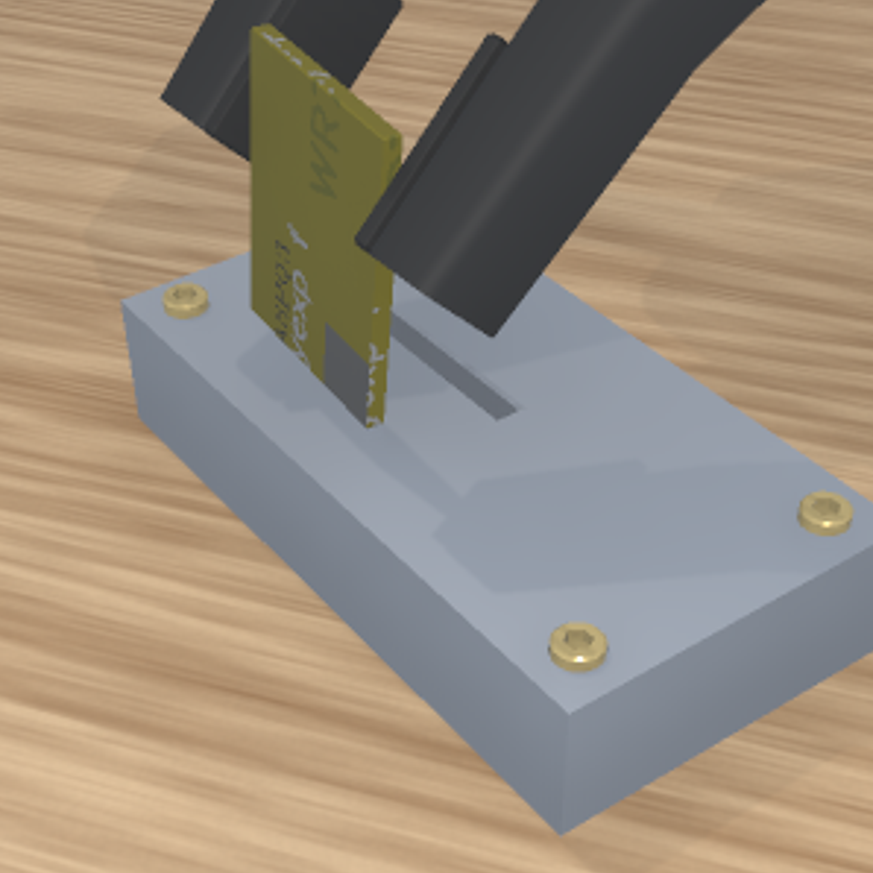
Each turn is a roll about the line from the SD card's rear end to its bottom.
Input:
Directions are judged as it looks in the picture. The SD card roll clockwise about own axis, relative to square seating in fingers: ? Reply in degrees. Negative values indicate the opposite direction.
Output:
+3

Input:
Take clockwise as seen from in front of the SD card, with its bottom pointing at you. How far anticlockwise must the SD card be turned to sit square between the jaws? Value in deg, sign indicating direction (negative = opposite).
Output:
-3

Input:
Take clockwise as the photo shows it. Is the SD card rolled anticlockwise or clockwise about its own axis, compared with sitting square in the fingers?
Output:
Clockwise
